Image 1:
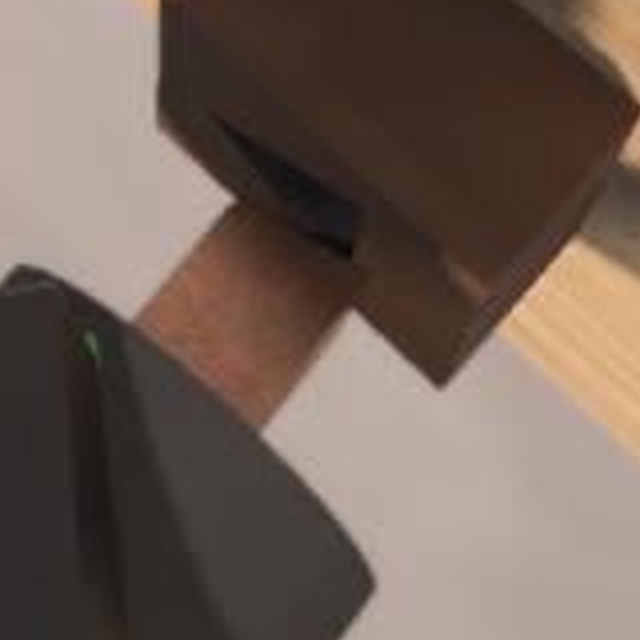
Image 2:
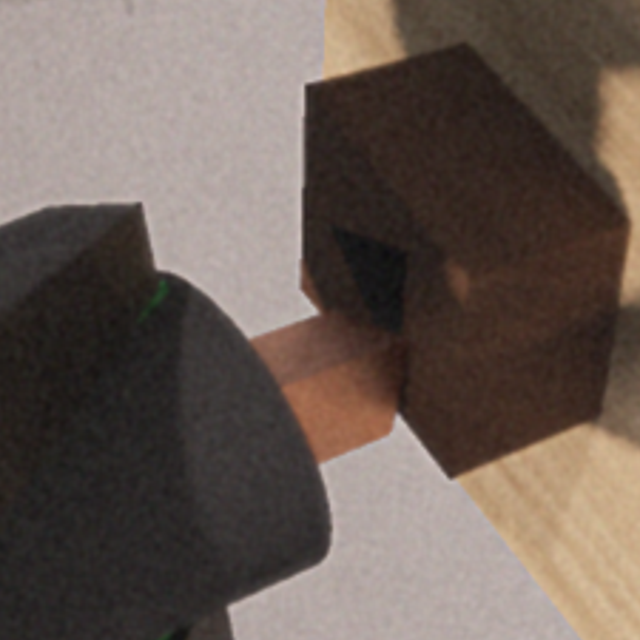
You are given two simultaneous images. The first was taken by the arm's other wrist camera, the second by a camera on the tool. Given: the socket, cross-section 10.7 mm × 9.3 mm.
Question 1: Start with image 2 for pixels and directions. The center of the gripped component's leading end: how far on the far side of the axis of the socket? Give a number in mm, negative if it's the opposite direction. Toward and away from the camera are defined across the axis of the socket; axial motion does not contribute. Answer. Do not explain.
2.6

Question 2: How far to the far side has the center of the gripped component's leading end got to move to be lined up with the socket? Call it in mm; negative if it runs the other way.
-2.6

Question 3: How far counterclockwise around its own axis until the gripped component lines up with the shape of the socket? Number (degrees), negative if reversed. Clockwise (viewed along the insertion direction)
3

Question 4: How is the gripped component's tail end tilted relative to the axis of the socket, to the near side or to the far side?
Near side

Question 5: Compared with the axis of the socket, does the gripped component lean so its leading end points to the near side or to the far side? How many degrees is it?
Far side, 5°

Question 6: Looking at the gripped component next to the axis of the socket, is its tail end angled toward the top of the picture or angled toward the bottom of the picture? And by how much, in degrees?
Down, 1°

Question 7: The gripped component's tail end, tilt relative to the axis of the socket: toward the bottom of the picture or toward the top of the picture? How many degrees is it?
Down, 1°

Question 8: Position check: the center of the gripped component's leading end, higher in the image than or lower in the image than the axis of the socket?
Lower

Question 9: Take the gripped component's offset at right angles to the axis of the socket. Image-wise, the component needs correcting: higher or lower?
Higher
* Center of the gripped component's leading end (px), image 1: [316, 265]
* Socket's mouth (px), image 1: [304, 199]
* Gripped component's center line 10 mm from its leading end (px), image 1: [184, 430]
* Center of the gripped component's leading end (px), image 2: [379, 360]
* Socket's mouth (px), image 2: [377, 284]
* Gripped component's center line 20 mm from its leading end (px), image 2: [51, 486]
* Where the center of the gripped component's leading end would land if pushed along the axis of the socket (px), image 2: [388, 357]
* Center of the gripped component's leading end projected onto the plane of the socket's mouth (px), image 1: [324, 256]
